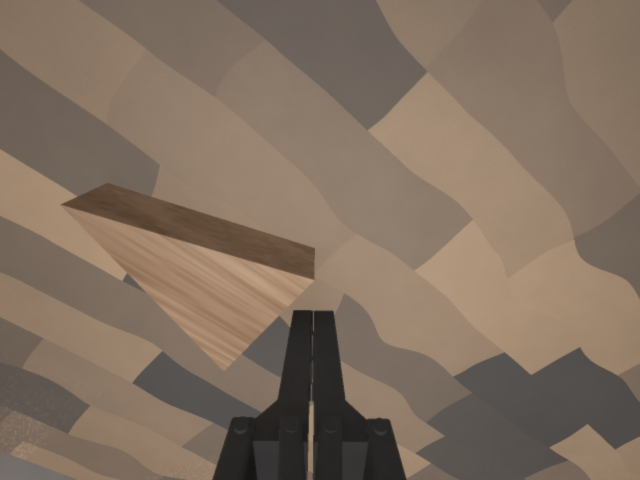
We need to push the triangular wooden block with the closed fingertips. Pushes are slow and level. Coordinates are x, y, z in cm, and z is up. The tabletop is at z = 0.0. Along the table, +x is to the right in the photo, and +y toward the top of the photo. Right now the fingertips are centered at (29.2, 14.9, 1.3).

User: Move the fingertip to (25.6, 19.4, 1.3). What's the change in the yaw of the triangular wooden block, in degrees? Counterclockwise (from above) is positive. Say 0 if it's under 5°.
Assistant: 40
